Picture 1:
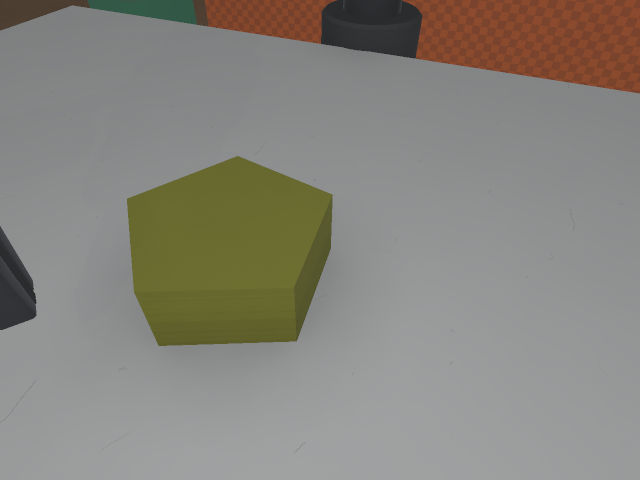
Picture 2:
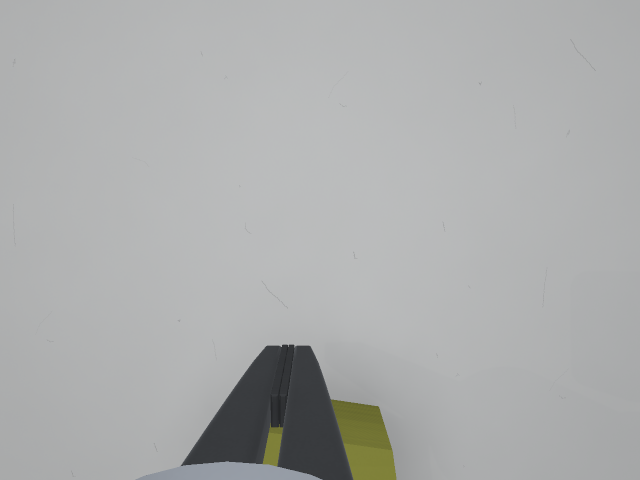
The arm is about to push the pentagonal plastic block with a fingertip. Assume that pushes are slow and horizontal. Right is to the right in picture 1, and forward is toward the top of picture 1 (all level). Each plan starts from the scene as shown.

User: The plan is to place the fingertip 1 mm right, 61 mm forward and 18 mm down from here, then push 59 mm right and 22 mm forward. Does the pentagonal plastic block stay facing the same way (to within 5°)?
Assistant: No

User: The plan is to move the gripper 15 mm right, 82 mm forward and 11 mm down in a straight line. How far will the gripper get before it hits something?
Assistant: About 51 mm

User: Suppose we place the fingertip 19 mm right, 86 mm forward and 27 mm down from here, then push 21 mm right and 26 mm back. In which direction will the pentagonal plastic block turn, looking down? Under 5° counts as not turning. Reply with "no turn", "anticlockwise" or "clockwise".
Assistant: no turn
